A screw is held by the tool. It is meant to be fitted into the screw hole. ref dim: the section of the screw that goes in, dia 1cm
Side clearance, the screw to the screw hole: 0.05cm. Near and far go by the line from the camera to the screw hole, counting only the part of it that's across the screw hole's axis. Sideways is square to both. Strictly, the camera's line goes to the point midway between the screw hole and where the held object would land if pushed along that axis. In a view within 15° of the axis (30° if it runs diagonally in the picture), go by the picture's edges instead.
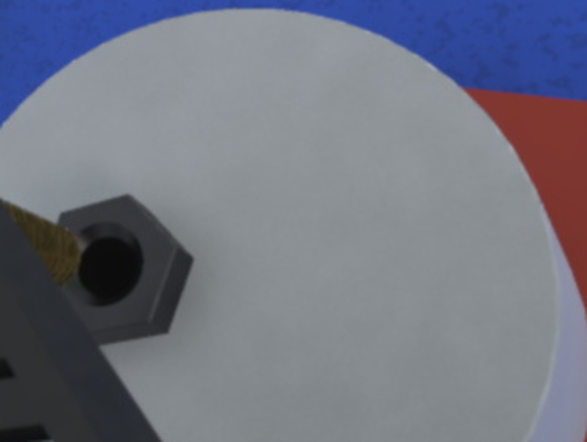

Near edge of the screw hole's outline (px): (127, 279)
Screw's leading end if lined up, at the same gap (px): (35, 221)
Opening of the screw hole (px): (101, 263)
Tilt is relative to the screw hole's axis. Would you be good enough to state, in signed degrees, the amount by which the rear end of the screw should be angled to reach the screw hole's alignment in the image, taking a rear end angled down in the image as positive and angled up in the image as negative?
-5°
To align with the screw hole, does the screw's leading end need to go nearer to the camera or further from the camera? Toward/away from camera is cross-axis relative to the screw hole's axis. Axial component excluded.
Further
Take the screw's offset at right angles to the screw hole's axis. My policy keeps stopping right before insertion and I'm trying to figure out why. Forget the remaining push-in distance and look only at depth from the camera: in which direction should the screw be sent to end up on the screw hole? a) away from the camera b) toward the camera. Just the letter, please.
a
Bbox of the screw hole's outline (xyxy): [72, 233, 132, 295]
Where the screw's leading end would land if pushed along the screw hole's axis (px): (118, 297)
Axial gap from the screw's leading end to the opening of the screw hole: 22.1 mm
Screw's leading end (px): (52, 257)
